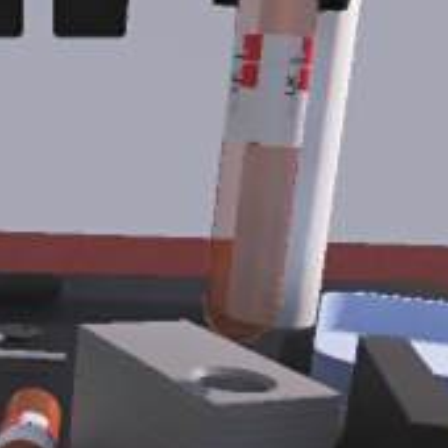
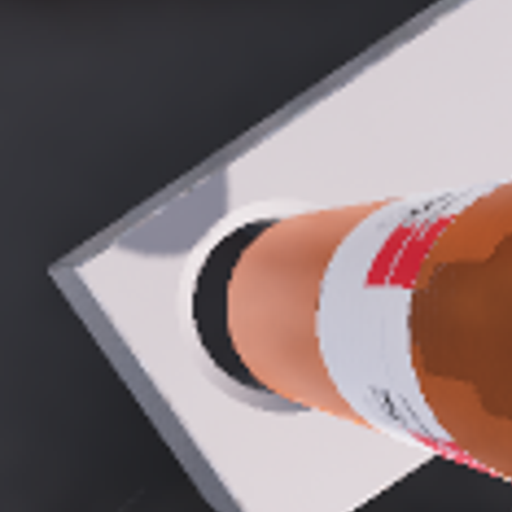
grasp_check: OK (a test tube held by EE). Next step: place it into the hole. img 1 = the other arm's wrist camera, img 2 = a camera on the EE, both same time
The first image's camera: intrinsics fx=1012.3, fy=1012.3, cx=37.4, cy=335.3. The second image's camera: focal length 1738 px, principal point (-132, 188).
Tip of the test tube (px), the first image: (237, 340)
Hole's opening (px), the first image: (232, 379)
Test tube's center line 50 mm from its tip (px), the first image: (259, 157)
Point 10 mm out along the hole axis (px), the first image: (236, 344)
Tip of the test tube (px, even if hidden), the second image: (305, 306)
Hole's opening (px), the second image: (284, 305)
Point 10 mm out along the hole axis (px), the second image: (302, 307)
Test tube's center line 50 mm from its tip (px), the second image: (433, 318)
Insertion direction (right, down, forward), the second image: [0.04, 0.05, 1.00]
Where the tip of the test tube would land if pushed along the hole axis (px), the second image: (285, 305)
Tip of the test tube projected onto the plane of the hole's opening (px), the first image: (232, 379)
